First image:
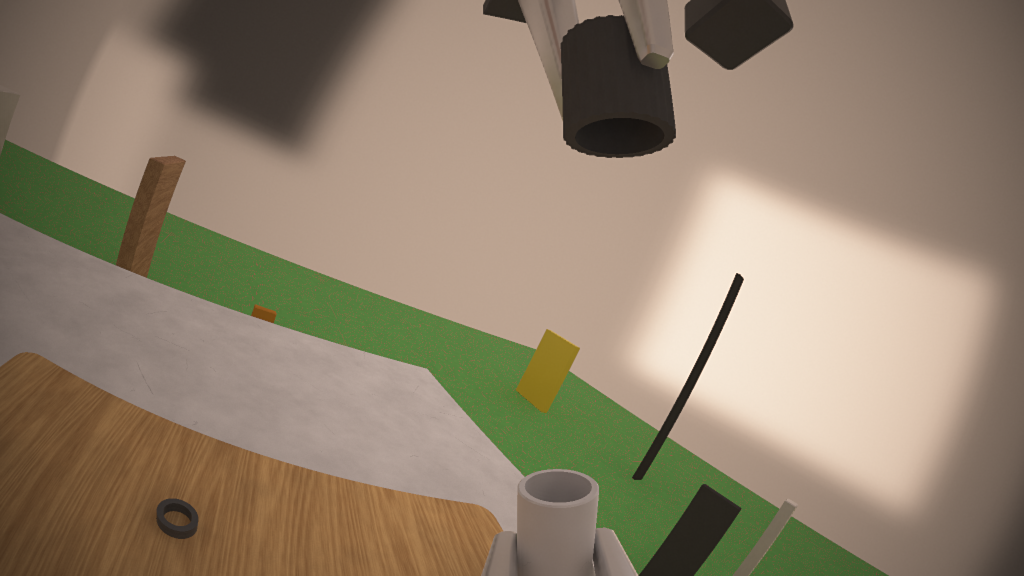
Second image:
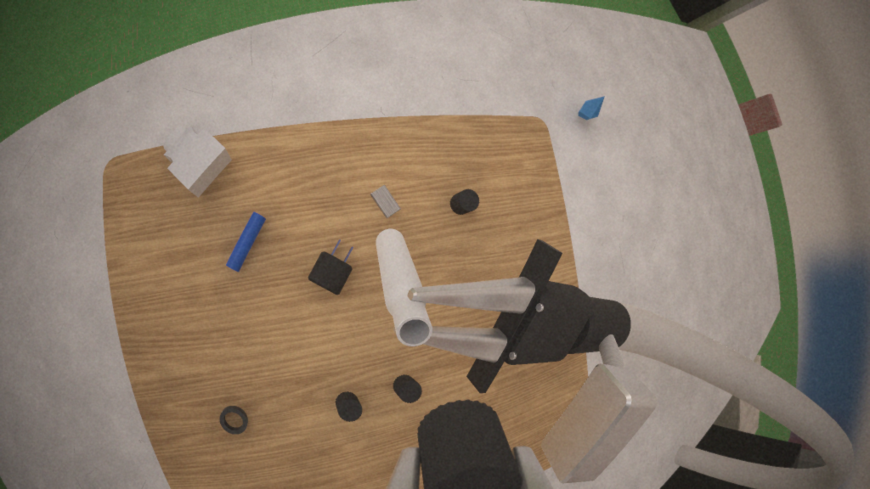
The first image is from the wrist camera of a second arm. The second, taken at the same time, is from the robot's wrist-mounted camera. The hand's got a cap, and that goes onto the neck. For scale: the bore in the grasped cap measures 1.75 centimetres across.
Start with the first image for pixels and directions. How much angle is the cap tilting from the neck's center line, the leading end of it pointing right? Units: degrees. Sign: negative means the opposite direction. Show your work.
Leading end at (619, 137)
20 mm back along its center line: (613, 54)
If it were straight, that would be at (613, 49)
The difference has a component of 0.1 px left
At about 4.77 px/mm, that's 0.1 / 4.77 = 0.0 mm
Its back end leans asin(0.0 / 20) = 0° that way
Final answer: 0
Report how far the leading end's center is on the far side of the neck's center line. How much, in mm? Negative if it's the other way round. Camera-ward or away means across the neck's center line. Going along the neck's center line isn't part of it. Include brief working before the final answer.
The first image: leading end at (619, 137), neck at (558, 485)
The second image: leading end at (458, 429), neck at (414, 332)
Let g be the gap along the axis, d the offset away from the first image's camera, and s the offset to the right in the first image
s ≈ 11.0 mm
In the first image it looks 61.3 mm out along the axis: 0.88 g + 0.48 d - 0.04 s = 61.3
In the second image it looks 29.0 mm out along the axis: 0.57 g - 0.58 d - 0.58 s = 29.0
Solving: g = 67.3 mm, d = 5.2 mm
Final answer: 5.2
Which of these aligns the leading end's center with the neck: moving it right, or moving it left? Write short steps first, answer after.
Leading end at (619, 137), neck at (558, 485)
Gap along the axis ≈ 67.2 mm
Pushed straight on, it lands at (614, 475)
Its miss has a component of 55.1 px right
Scale that way ≈ 5.02 px/mm
Offset = 55.1 / 5.02 = 11.0 mm
Final answer: Left
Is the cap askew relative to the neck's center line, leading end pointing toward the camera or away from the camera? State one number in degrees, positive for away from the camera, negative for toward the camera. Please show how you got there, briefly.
Leading end at (619, 137)
20 mm back along its center line: (613, 54)
If it were straight, that would be at (613, 49)
The difference has a component of 4.7 px away from the camera
At about 2.27 px/mm, that's 4.7 / 2.27 = 2.1 mm
Its back end leans asin(2.1 / 20) = 6° that way, so its leading end points toward the camera
Final answer: -6
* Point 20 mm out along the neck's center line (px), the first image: (561, 388)
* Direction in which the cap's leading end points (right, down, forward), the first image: [-0.02, 1.00, -0.07]
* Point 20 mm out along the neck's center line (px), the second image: (422, 360)
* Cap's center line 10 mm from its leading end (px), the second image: (465, 457)
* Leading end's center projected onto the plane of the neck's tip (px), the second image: (417, 307)
